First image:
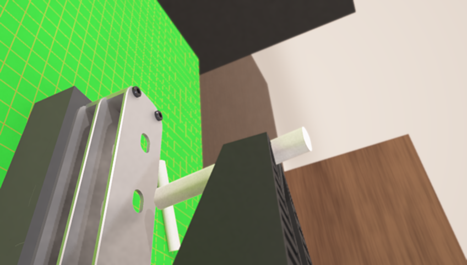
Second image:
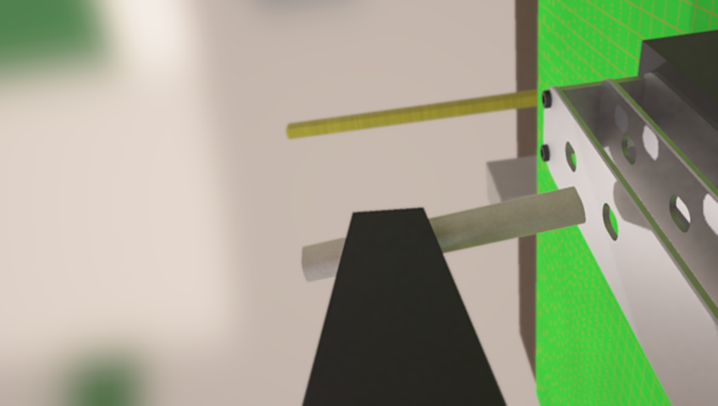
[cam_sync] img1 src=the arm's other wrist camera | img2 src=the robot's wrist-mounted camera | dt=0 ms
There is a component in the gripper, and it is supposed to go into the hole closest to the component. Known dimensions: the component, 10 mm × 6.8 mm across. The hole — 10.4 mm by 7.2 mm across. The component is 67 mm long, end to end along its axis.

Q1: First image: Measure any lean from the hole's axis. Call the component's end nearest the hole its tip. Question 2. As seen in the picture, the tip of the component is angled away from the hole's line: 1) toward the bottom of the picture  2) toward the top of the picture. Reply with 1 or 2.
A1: 1

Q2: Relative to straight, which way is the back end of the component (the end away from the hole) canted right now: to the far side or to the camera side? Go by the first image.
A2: Camera side

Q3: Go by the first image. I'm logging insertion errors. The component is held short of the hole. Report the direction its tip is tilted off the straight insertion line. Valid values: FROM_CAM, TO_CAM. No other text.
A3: FROM_CAM

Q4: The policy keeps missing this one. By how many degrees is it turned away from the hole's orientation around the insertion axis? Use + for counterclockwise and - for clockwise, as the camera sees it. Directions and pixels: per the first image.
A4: -8°

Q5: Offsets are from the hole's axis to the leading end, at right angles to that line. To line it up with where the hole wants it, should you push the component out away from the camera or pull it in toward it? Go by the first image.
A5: Pull in

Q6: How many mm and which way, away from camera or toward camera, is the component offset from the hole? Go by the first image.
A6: 4.9 mm away from the camera.

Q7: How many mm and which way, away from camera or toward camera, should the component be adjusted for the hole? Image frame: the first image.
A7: 4.9 mm toward the camera.

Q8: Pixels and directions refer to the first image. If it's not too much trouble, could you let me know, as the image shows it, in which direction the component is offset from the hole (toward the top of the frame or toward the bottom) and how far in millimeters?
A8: Toward the bottom of the frame, 1.8 mm
